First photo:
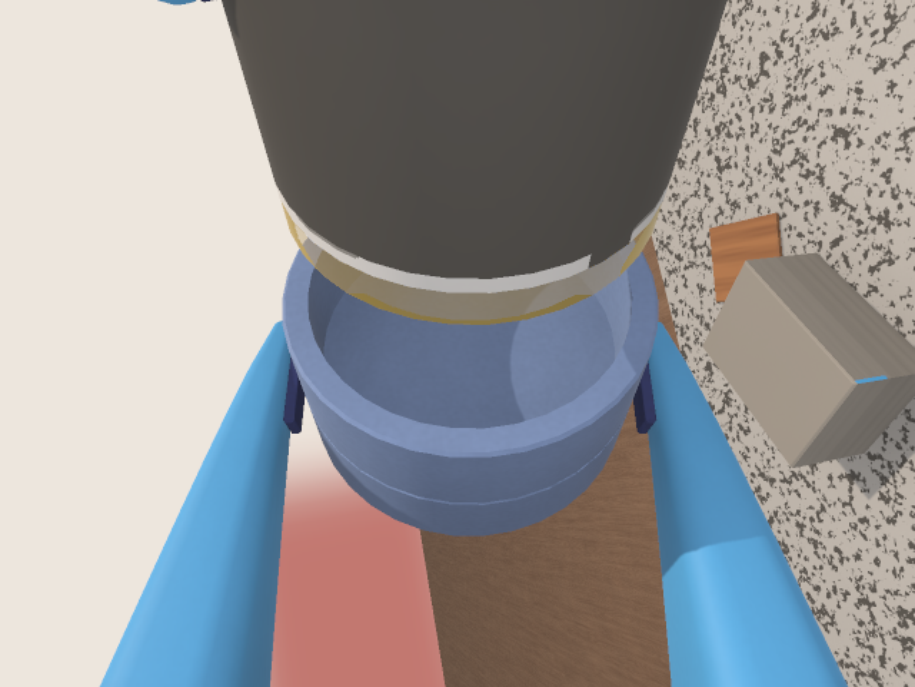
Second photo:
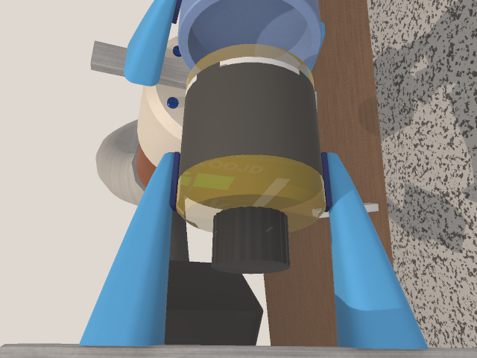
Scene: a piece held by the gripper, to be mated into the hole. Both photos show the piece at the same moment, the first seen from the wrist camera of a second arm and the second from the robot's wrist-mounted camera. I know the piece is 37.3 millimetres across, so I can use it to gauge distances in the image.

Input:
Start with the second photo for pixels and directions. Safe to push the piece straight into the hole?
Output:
Yes. It's lined up and straight, so push it straight in.
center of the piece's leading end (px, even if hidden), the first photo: [470, 191]
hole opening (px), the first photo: [469, 285]
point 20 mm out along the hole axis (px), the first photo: [470, 151]
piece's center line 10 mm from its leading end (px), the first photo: [471, 107]
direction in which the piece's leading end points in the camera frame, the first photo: [0.01, 0.58, 0.81]
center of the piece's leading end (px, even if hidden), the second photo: [249, 86]
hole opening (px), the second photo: [249, 48]
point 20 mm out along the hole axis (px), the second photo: [249, 100]
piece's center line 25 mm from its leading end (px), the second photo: [250, 160]
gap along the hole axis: 14.9 mm
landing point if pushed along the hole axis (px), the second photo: [249, 48]
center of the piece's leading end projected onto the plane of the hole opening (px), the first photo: [469, 285]
